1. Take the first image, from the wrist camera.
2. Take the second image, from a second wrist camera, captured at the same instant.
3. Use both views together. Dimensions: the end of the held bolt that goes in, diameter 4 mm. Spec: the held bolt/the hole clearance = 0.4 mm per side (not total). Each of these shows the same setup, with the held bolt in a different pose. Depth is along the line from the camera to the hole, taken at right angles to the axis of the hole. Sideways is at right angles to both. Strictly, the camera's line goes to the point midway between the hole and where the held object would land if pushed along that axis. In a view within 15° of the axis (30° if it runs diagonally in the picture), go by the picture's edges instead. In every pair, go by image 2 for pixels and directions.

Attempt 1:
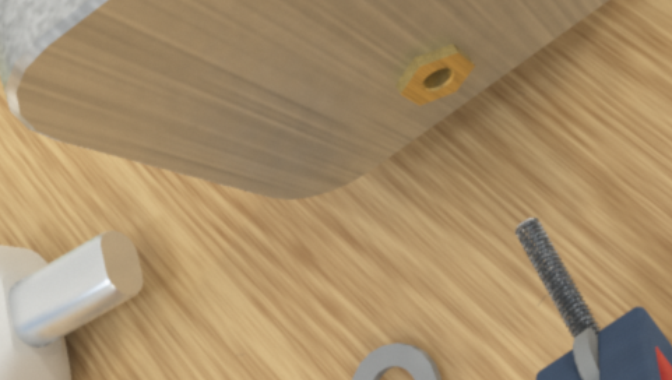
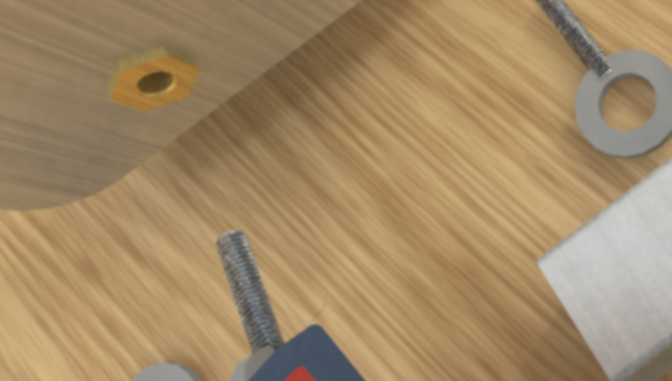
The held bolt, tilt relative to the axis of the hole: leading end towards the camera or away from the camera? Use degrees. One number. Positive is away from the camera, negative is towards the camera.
4.1
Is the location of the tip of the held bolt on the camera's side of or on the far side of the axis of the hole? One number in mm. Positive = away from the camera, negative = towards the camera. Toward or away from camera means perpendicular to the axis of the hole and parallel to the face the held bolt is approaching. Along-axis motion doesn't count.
2.7
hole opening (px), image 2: (156, 84)

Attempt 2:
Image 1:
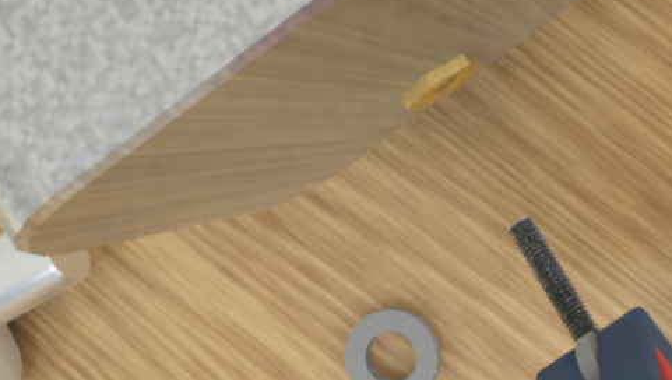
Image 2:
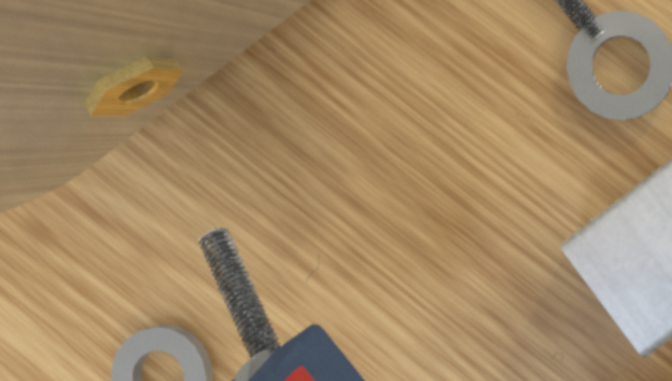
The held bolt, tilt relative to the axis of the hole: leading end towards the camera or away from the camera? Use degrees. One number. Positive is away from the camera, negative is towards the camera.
12.3
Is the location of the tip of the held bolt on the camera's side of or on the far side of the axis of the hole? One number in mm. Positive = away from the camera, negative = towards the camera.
1.2
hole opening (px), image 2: (138, 92)

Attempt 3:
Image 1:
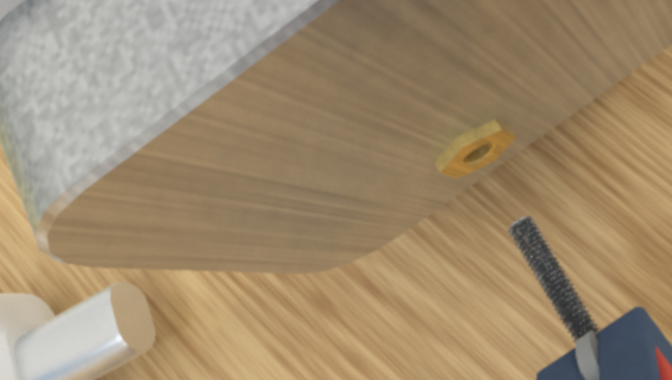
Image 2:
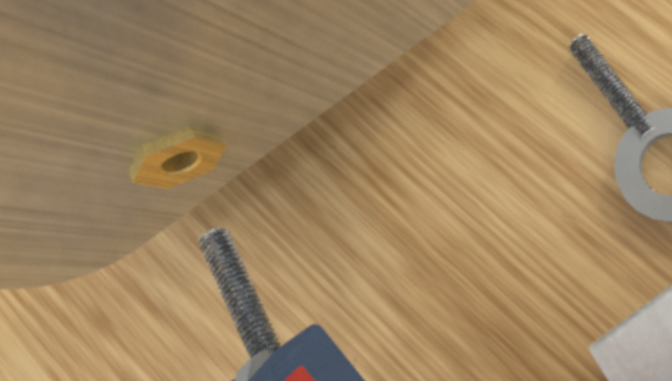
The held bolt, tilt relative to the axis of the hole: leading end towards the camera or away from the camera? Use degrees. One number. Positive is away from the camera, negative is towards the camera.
0.0
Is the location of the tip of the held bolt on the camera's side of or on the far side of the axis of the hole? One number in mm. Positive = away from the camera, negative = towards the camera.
0.0
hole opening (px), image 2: (180, 163)
